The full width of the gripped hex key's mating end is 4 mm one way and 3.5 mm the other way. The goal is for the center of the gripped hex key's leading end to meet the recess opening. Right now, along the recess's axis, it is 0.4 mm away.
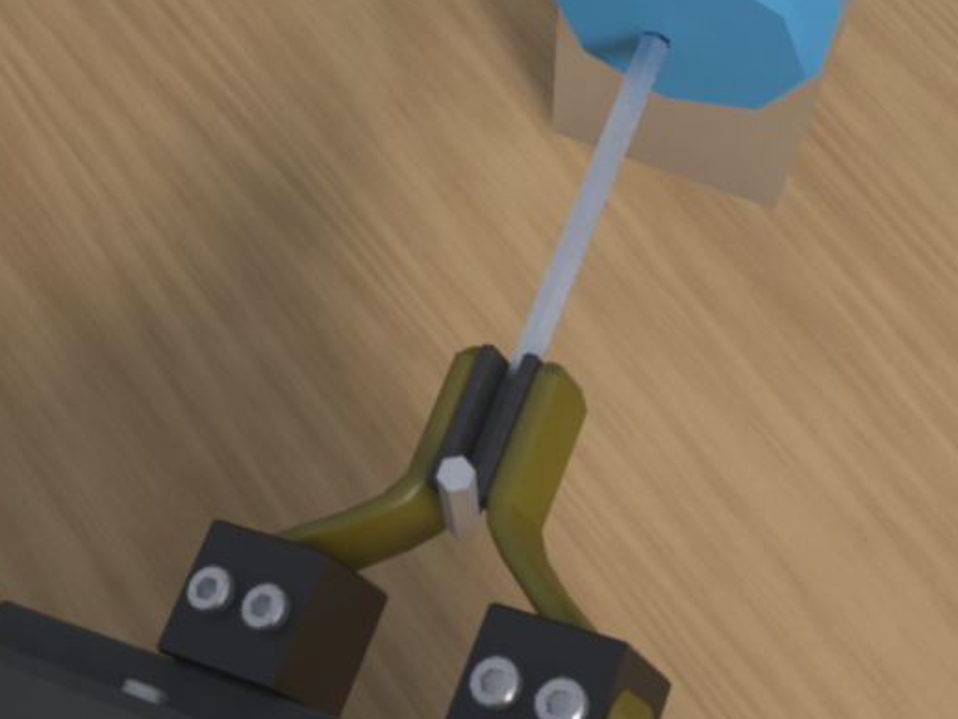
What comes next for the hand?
It's lined up and straight, so push it straight in.
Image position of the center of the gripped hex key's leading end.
[654, 41]
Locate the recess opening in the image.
[655, 39]
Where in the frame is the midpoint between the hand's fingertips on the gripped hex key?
[527, 368]
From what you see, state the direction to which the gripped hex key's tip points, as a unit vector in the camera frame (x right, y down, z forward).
[0.35, -0.89, 0.31]
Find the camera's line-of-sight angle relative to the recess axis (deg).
61°
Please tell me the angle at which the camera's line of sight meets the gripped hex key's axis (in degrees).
61°
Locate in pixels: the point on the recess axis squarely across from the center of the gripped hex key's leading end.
[655, 42]
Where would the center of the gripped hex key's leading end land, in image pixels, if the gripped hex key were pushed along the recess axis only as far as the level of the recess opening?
[655, 39]
